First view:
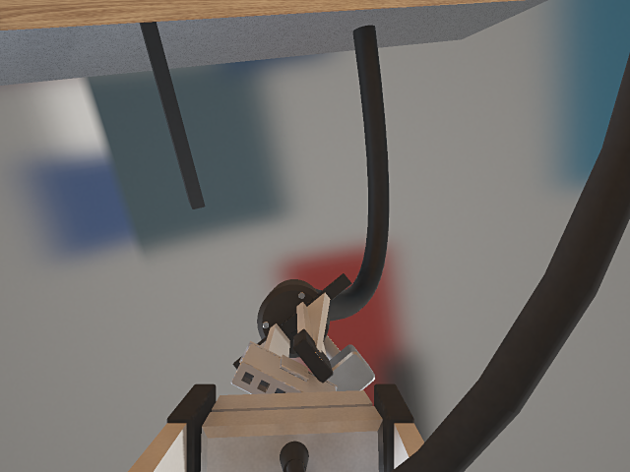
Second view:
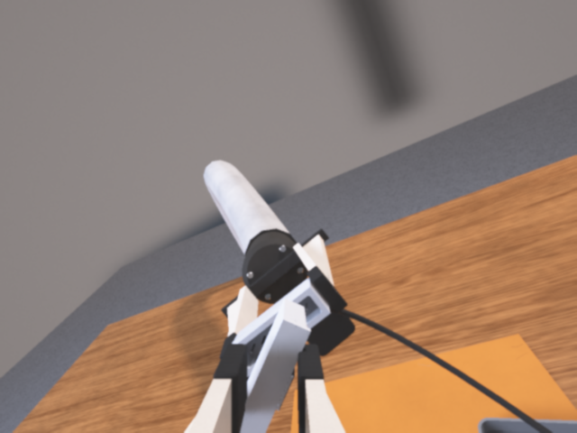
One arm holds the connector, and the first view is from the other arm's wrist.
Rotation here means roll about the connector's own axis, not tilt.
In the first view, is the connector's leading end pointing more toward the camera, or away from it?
toward
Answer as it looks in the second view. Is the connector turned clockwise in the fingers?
yes
